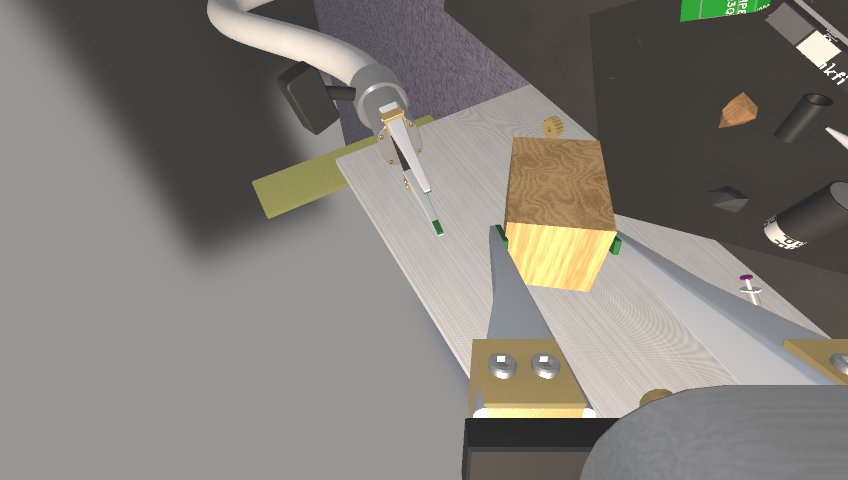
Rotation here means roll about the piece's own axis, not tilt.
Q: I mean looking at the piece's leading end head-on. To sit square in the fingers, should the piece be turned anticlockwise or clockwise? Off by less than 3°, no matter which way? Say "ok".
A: anticlockwise
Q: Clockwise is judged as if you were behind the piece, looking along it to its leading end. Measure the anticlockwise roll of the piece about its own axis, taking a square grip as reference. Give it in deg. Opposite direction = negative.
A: 5
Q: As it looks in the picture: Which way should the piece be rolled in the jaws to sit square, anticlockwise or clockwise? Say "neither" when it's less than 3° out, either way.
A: clockwise
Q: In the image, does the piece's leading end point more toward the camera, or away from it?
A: away
